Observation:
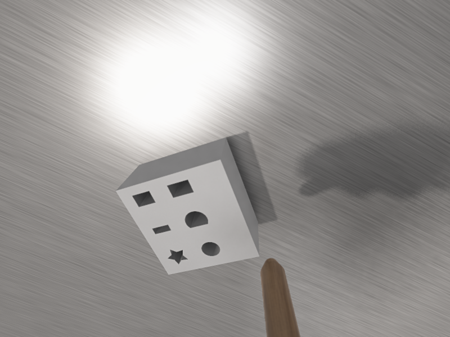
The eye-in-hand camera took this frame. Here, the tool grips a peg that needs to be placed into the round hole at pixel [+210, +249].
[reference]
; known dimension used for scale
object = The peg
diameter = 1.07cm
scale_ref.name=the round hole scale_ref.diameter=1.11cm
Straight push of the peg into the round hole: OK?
Not yet. Swing the peg's rear end 10° further from the camera, pivoting on its tip. Shift the peg 31 mm to the left and 19 mm further from the camera. Then slide it straight in.
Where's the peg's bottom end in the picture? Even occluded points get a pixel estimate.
(271, 263)
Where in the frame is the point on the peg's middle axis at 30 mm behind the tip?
(280, 320)
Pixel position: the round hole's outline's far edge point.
(210, 256)
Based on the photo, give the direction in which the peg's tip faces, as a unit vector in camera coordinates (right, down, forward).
[0.06, -0.29, 0.96]
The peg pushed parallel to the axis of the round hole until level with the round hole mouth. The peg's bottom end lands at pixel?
(267, 228)
